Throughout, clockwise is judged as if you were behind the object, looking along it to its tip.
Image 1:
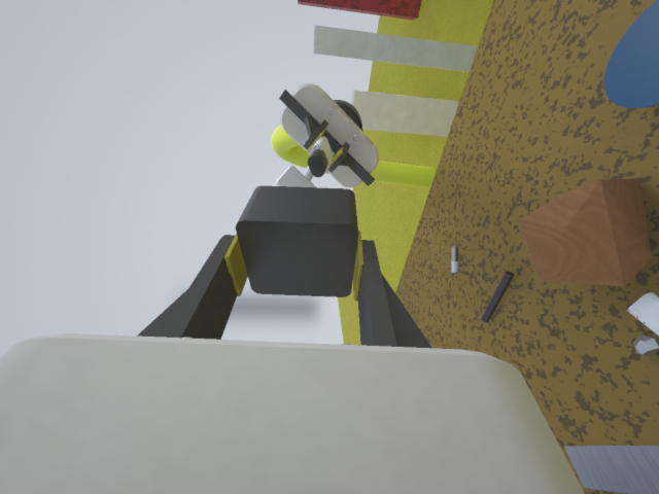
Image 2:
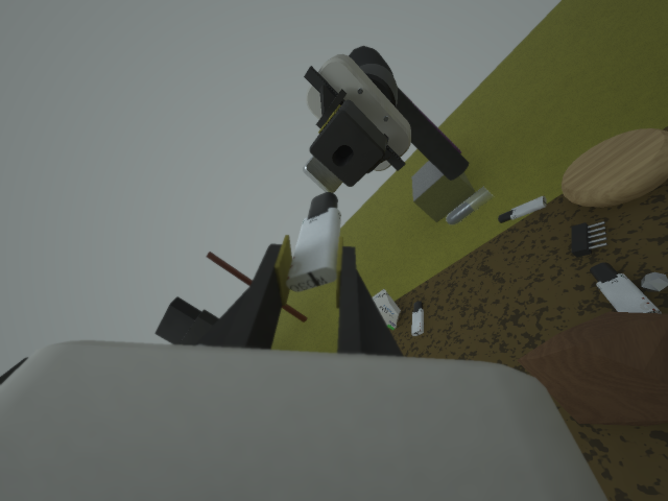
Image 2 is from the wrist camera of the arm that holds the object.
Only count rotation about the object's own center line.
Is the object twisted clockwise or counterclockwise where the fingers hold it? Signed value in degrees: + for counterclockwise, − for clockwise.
26

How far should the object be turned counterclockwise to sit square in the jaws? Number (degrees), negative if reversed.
-26
